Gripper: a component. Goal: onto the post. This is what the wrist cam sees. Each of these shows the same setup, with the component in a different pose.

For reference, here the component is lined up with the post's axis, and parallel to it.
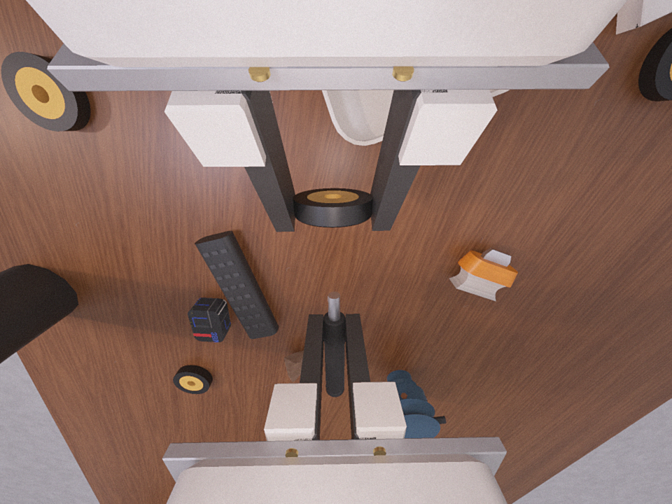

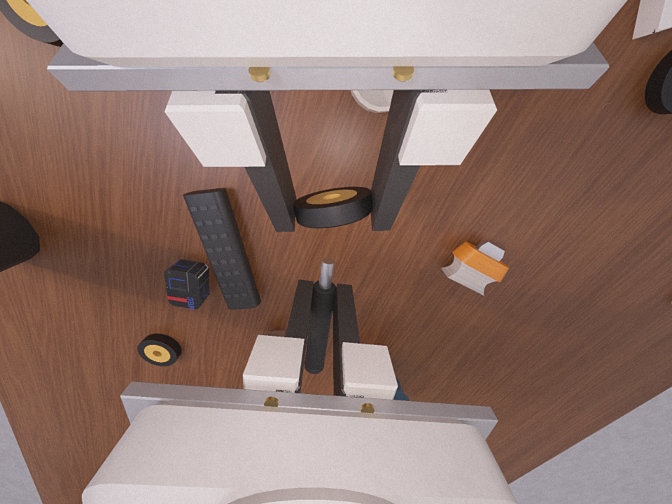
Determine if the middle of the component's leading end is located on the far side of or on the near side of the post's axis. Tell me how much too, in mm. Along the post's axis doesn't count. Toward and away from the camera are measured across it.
3.5 mm to the near side
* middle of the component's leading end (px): x=334, y=214
